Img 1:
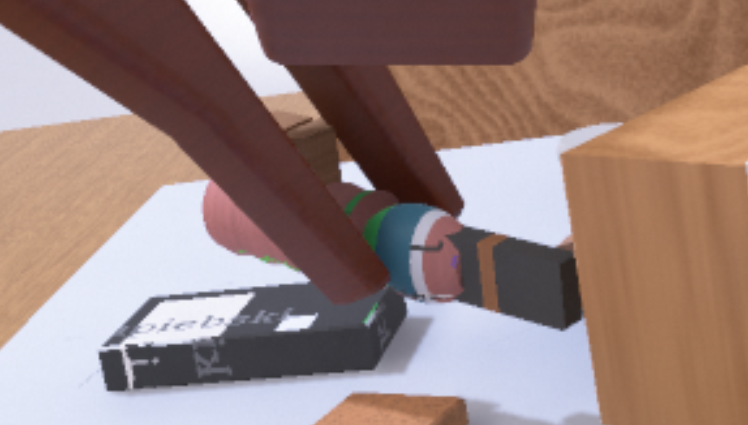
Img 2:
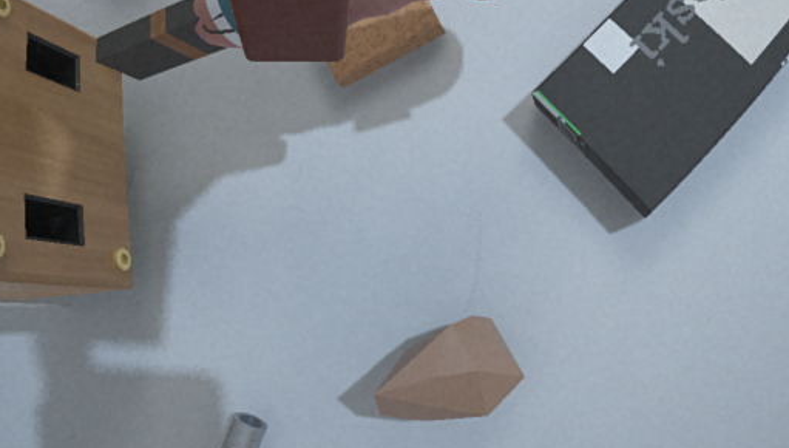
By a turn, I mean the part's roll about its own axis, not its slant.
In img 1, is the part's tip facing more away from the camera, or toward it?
Toward
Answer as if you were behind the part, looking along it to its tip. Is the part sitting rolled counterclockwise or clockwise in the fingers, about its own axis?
Counterclockwise
